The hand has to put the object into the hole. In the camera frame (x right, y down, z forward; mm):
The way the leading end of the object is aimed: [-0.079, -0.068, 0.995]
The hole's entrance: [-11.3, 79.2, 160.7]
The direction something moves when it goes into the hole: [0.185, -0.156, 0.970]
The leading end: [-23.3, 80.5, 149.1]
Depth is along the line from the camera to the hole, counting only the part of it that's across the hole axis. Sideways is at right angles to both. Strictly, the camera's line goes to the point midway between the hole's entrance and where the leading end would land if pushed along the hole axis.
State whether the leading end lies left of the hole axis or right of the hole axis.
Left

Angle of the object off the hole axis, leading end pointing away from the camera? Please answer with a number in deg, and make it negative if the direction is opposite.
+11

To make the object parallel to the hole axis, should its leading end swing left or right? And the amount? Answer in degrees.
Right, 12°
